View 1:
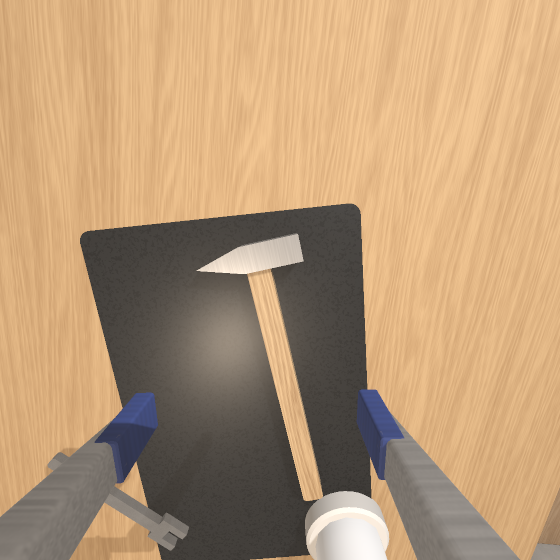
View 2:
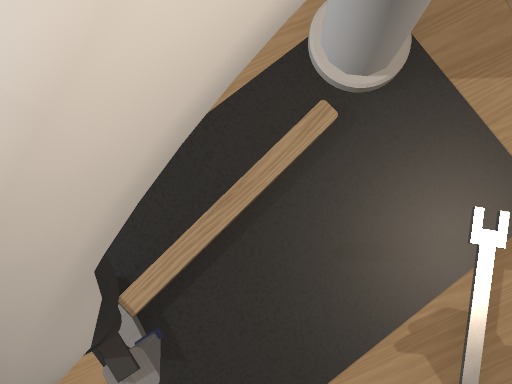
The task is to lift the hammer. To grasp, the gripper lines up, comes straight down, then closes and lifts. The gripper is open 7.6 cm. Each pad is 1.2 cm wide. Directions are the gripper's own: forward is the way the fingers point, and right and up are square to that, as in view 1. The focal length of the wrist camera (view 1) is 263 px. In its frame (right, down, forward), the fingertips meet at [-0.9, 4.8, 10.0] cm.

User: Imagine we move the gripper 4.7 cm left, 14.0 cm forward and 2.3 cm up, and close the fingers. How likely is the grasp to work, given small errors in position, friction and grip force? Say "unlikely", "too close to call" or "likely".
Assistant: unlikely
